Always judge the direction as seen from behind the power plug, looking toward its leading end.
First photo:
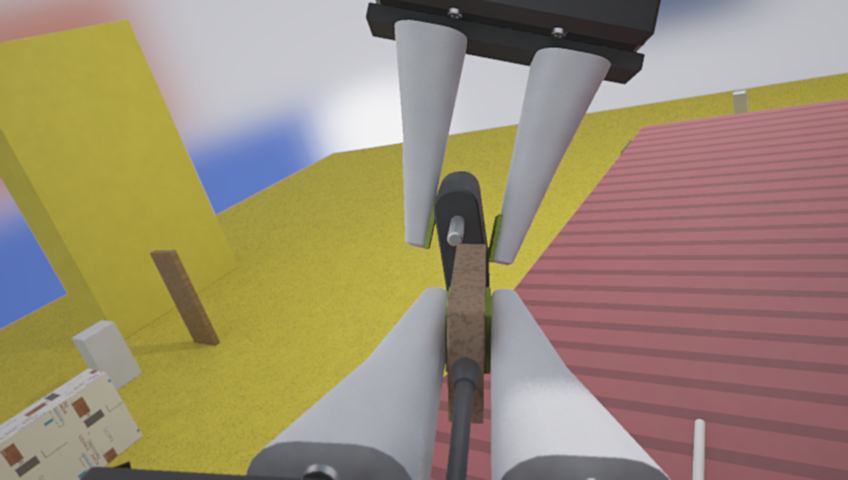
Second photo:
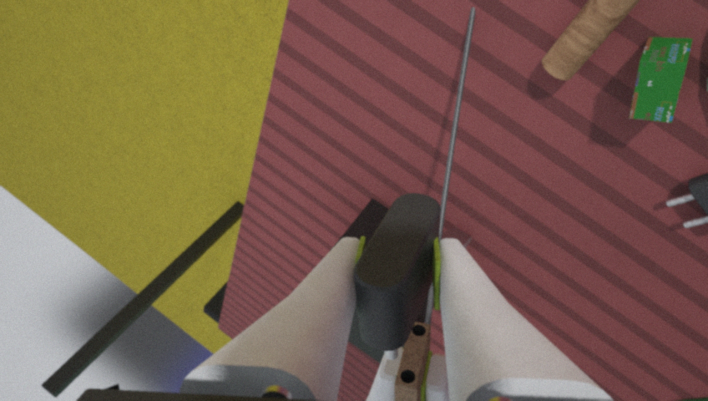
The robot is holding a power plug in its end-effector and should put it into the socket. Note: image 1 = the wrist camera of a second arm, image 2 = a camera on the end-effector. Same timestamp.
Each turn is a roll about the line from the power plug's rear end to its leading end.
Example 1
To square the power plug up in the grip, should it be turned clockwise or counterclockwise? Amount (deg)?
Counterclockwise, 19°
